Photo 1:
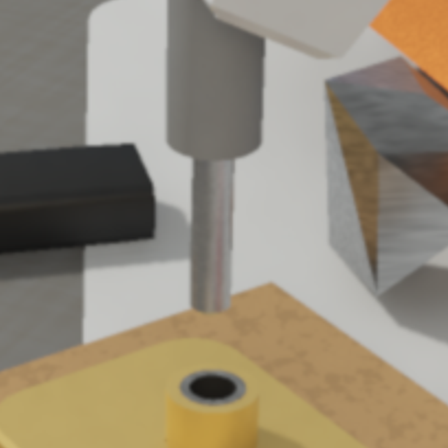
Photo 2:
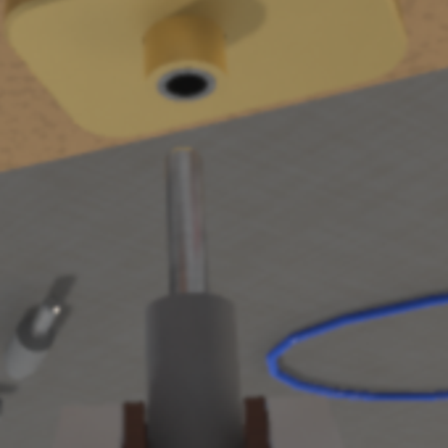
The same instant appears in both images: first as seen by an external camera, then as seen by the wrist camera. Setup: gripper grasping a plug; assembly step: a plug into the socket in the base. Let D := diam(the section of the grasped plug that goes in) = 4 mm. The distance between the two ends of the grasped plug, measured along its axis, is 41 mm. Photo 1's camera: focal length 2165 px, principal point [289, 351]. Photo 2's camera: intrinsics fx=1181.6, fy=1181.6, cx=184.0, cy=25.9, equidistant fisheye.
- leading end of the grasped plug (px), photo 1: [209, 308]
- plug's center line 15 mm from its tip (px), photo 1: [213, 168]
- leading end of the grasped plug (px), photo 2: [183, 154]
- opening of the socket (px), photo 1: [212, 387]
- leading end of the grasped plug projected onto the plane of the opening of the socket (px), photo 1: [208, 384]
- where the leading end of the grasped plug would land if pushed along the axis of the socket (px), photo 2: [179, 86]
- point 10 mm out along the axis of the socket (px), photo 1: [215, 300]
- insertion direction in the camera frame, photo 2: [-0.05, -0.80, 0.60]

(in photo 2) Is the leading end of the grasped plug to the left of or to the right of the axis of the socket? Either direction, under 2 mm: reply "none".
none
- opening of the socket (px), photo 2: [186, 84]
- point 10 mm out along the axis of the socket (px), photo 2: [191, 163]
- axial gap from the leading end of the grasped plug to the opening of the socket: 8.7 mm

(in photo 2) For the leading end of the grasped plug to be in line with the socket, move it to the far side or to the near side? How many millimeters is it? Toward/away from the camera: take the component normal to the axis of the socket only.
0.3 mm to the near side

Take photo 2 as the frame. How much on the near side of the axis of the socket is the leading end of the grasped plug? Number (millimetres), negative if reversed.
-0.3

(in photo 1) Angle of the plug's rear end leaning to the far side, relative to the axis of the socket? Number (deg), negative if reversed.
1

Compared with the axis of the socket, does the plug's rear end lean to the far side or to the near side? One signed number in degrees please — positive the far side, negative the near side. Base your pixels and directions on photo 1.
1
